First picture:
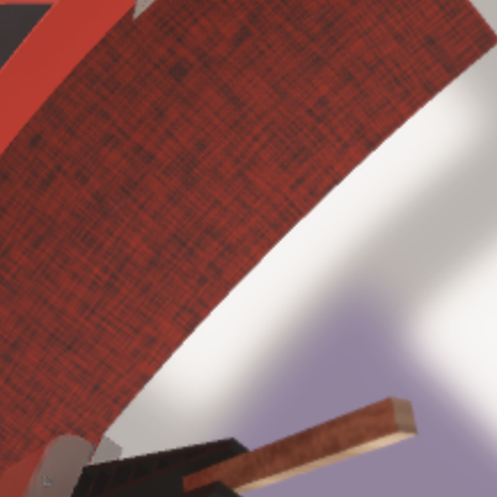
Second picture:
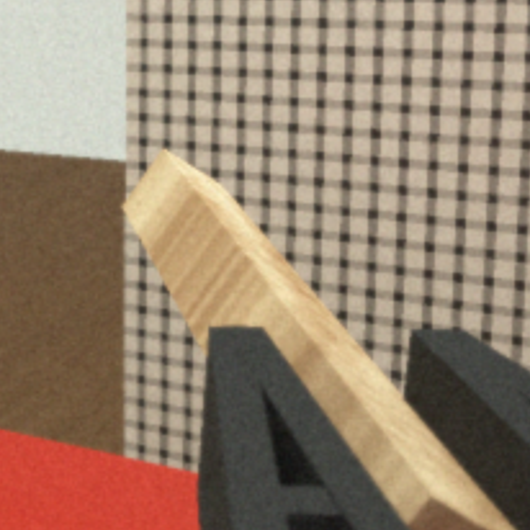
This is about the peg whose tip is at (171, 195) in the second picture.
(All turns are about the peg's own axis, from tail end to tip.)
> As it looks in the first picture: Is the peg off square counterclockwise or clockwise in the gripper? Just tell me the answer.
Counterclockwise
